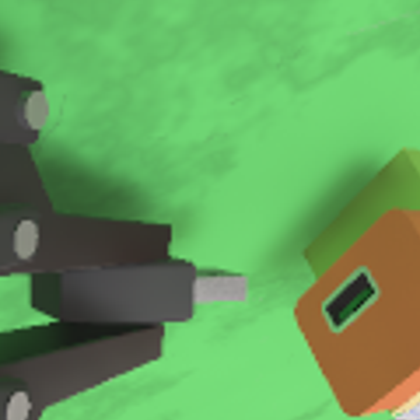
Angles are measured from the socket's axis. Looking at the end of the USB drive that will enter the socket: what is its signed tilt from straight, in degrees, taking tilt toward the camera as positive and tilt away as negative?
6°

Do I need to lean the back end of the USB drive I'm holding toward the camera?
Yes.

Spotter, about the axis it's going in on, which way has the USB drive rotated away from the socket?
Clockwise

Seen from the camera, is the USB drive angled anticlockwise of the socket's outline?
No

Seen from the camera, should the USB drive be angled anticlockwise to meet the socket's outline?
Yes

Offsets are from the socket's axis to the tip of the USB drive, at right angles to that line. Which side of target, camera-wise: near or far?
Far.

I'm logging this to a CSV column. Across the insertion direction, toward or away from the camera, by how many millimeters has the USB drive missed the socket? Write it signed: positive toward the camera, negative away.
-7

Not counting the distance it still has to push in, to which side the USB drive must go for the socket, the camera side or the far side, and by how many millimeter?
To the camera side, 7 mm.

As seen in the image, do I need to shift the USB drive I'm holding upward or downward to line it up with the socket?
downward
